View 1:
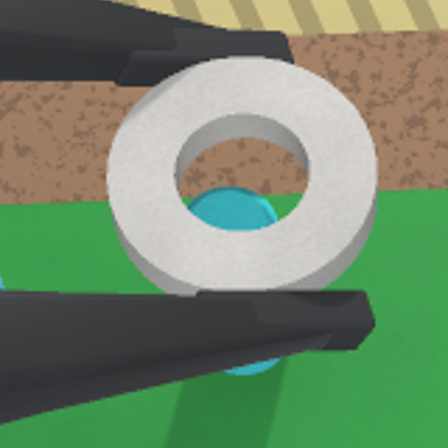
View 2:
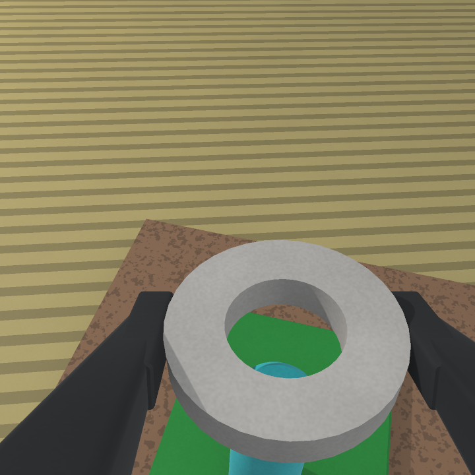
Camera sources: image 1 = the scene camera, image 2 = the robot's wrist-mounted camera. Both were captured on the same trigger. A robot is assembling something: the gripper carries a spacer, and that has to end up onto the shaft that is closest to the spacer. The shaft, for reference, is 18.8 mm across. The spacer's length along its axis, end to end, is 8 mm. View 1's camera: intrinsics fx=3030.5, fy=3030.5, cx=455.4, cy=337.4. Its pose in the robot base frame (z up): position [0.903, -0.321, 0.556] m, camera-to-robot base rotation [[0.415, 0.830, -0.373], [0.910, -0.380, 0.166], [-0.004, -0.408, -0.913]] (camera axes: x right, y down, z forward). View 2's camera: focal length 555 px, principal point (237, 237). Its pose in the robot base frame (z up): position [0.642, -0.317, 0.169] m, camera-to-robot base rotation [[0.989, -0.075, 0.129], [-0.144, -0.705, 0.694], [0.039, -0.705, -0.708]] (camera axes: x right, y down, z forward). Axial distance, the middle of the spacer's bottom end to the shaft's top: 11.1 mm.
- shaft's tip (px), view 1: (227, 226)
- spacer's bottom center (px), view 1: (244, 195)
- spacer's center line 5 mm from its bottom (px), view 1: (243, 181)
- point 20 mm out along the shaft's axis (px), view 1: (218, 176)
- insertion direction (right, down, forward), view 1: [0.00, 0.41, 0.91]
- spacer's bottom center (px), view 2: (283, 349)
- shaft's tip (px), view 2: (277, 394)
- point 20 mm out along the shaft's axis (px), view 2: (287, 341)
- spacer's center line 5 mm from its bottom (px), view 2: (284, 335)
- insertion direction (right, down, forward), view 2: [-0.04, 0.70, 0.71]
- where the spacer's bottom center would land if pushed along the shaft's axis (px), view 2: (278, 378)
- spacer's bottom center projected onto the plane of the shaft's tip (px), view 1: (248, 222)
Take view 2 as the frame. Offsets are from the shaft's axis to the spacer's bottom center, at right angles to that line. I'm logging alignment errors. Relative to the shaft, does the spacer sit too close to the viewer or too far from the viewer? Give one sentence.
It sits too far from the viewer.
